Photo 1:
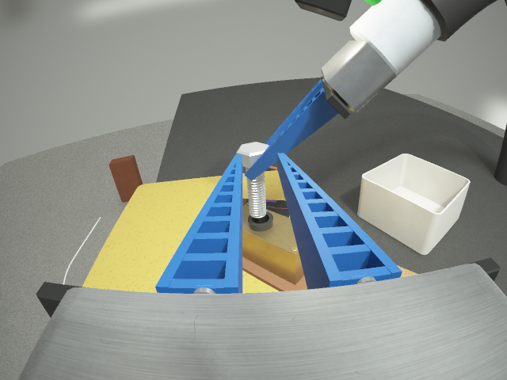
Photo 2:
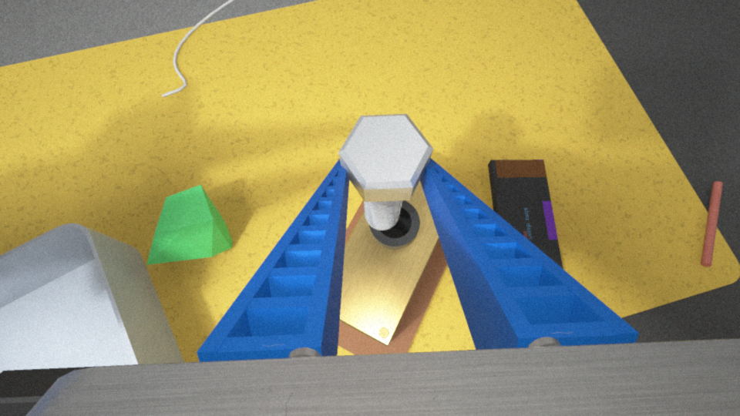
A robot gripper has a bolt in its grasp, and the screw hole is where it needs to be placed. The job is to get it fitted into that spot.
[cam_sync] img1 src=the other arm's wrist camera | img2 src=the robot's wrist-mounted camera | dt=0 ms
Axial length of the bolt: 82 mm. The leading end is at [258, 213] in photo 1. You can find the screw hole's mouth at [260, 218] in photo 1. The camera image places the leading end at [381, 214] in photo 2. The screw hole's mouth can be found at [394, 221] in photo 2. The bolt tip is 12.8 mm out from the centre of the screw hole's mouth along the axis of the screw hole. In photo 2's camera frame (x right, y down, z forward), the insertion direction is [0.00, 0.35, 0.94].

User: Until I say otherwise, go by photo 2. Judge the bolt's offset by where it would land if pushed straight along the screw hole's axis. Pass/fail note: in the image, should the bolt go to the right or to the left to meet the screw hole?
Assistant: To the right
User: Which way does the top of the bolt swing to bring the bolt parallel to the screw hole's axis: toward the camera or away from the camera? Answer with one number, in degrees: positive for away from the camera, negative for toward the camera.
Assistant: 1.3
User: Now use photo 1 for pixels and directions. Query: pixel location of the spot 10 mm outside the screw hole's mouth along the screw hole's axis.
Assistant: [259, 211]
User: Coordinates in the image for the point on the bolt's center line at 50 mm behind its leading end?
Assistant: [255, 175]
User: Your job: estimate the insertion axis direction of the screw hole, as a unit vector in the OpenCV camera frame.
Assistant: [0.09, 0.86, 0.51]
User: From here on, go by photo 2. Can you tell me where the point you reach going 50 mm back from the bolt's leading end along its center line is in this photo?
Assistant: [384, 181]
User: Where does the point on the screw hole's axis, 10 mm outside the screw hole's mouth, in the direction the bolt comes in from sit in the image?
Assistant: [395, 216]
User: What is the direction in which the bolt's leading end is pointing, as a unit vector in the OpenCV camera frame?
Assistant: [0.00, 0.32, 0.95]
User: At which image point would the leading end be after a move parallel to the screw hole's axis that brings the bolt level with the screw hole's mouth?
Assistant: [381, 221]
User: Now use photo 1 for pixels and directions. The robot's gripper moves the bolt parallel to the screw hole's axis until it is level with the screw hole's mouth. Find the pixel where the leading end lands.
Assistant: [259, 222]
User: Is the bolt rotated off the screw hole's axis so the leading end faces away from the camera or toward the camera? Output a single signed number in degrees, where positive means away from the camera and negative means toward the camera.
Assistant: 0.0
